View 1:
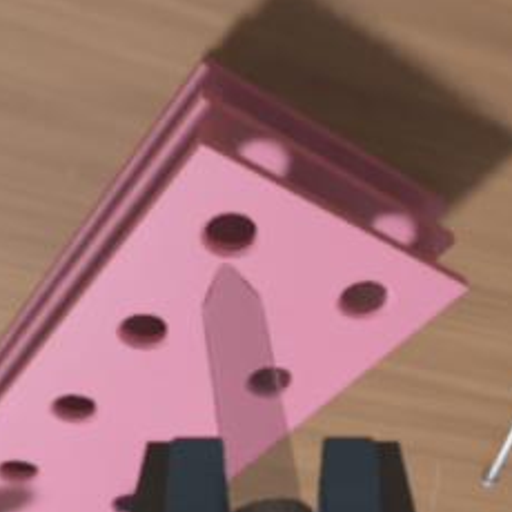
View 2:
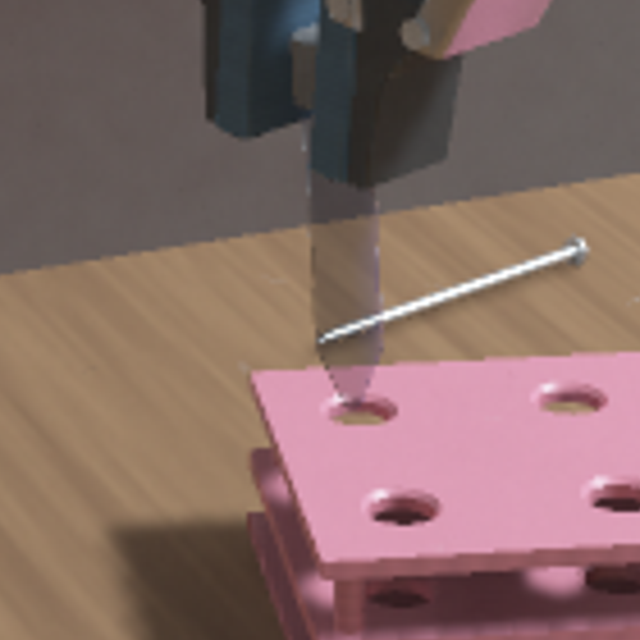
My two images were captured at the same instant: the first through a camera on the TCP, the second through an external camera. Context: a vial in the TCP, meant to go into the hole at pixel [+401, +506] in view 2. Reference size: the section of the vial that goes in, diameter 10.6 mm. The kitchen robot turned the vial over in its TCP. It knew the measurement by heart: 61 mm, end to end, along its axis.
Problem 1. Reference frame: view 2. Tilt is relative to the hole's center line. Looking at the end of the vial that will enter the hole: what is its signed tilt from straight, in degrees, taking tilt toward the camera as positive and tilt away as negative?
5°

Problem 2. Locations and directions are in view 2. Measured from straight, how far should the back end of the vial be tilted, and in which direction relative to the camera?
5°, toward the camera

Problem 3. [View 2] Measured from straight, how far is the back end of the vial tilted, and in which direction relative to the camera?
5°, away from the camera

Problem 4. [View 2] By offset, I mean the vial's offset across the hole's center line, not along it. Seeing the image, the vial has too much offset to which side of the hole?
The left

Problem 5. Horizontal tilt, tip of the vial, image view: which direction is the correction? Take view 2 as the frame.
Left

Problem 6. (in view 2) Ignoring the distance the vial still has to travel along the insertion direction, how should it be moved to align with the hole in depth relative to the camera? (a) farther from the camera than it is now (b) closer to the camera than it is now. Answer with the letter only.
a

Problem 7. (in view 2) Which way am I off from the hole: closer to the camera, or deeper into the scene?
Closer to the camera.

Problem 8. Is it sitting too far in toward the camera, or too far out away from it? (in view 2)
Too far in toward the camera
